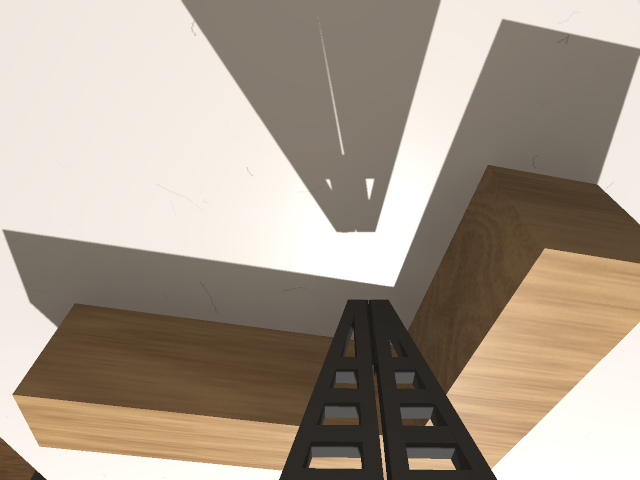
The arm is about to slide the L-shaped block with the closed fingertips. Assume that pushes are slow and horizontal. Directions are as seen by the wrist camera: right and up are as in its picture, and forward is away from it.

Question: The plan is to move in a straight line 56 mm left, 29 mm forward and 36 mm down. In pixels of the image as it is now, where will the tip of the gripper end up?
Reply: [192, 397]

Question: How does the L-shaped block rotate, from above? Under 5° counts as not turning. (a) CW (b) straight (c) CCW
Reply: c

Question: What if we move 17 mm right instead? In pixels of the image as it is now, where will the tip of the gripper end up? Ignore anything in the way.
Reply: [430, 305]

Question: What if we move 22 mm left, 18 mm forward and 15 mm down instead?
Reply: [290, 345]

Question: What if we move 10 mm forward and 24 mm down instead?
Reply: [363, 380]
